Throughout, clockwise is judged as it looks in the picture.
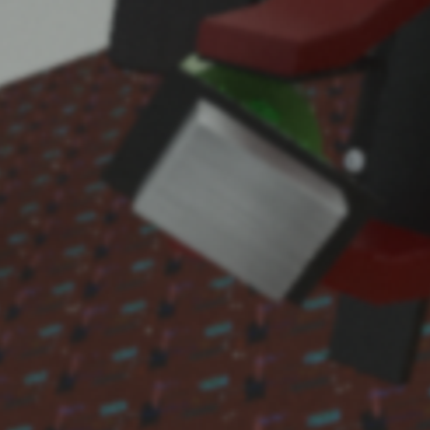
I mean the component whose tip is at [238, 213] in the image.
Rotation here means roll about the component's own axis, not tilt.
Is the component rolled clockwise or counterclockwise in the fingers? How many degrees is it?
26 deg clockwise

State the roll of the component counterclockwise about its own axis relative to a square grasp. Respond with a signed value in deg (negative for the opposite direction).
-26

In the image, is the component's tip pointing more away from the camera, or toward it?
Toward
